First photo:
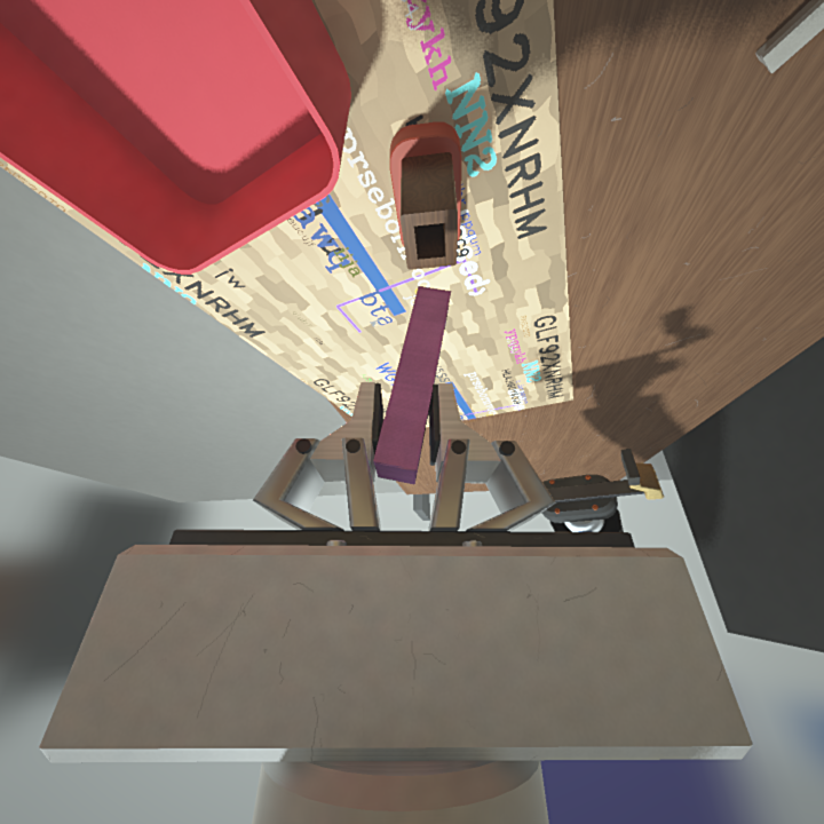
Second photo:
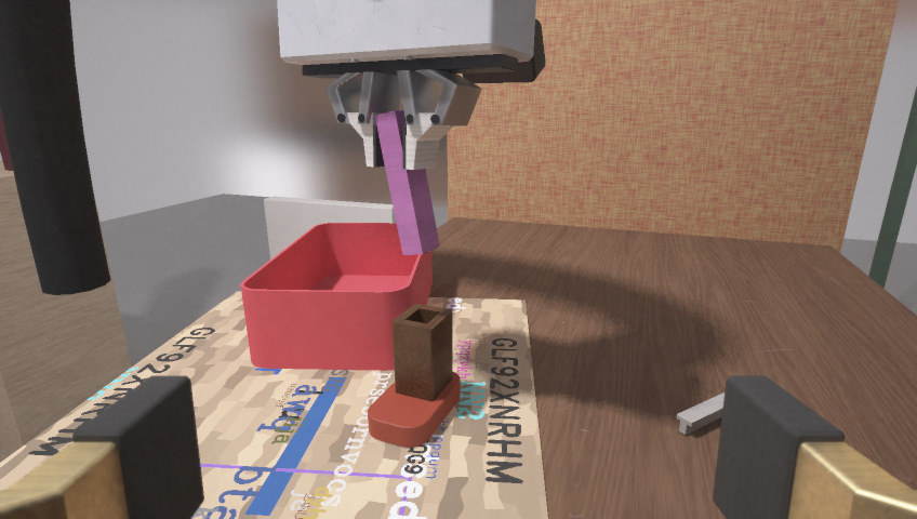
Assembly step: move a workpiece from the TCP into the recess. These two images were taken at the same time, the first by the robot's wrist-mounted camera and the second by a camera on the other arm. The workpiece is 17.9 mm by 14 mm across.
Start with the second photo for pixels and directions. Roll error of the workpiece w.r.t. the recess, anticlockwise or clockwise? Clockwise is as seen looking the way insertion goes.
clockwise

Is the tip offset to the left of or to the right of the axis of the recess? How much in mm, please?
right, 0.2 mm

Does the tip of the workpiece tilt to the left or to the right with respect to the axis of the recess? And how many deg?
right, 9 degrees

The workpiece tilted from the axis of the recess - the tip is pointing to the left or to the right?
right

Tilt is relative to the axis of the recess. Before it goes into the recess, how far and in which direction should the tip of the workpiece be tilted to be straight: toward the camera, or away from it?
6° away from the camera

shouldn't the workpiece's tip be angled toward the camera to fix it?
no

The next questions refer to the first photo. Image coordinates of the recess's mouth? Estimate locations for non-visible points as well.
(430, 242)

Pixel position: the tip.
(433, 303)

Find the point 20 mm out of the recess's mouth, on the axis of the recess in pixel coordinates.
(431, 270)

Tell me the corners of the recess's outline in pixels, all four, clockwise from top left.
(413, 226), (445, 222), (445, 256), (417, 259)

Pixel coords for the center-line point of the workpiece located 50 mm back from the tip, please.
(411, 401)

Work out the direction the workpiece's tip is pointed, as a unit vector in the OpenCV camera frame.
[0.19, -0.88, 0.44]

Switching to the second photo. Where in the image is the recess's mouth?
(423, 315)

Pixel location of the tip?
(421, 251)

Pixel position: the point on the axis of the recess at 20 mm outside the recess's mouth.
(422, 284)

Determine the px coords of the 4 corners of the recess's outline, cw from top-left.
(404, 319), (419, 308), (440, 311), (427, 323)

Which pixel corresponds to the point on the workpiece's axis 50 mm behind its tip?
(404, 164)

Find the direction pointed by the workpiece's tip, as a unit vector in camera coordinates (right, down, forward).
[0.17, 0.96, 0.21]

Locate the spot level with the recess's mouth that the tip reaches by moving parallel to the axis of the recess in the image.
(423, 315)

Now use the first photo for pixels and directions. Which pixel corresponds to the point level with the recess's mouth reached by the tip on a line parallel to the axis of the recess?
(430, 241)
